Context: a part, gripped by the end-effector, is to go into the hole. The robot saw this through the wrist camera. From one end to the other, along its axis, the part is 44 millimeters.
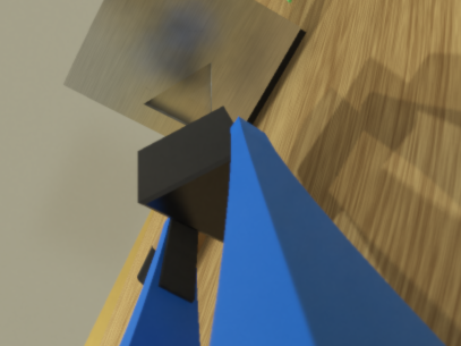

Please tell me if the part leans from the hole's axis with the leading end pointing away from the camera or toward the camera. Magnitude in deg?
2.4° toward
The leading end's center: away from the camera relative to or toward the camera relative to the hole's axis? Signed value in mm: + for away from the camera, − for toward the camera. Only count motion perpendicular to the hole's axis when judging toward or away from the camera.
0.3
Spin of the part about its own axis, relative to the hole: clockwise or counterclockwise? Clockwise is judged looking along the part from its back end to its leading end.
clockwise
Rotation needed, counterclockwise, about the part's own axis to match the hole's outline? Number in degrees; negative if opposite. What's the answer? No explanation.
4.2
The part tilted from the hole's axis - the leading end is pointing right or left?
left
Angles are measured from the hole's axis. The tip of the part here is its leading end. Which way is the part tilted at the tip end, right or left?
Left
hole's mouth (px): (189, 102)
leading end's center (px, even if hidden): (192, 150)
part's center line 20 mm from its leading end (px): (198, 171)
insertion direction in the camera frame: [-0.08, -0.29, 0.96]
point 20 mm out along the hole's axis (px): (189, 112)
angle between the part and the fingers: 9.8°
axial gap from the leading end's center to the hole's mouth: 73.6 mm
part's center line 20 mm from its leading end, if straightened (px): (194, 169)
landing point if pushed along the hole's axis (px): (188, 102)
